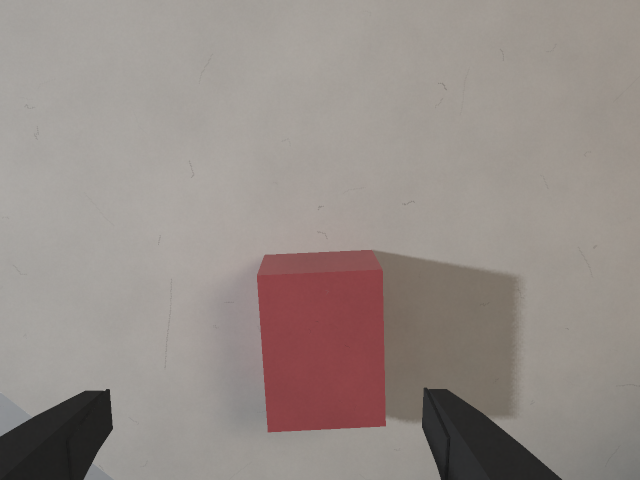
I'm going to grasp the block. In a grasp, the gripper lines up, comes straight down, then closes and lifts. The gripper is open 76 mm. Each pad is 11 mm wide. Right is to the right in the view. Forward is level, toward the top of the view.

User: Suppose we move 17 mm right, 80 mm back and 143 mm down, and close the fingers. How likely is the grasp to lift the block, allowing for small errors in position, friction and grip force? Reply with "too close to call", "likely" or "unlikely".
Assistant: too close to call
